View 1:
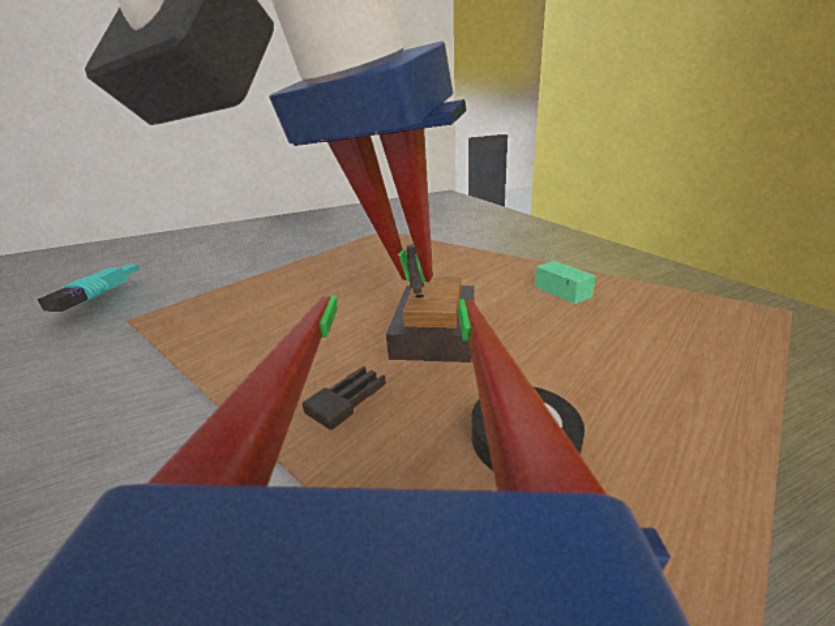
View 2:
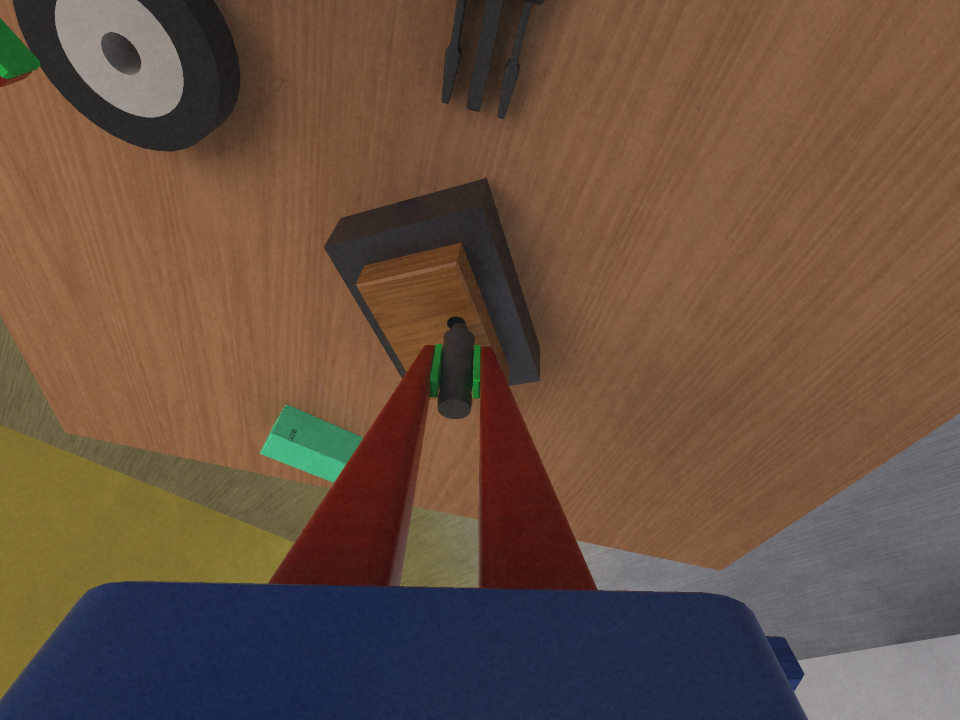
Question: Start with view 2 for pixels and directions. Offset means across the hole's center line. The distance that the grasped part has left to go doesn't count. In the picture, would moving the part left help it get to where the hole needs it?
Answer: Yes
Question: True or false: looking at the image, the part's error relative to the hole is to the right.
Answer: True
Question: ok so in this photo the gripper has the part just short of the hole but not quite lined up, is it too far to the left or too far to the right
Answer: too far to the right
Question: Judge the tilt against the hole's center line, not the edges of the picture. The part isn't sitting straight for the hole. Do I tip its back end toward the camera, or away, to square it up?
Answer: Toward
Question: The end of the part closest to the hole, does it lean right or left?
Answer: It leans left.
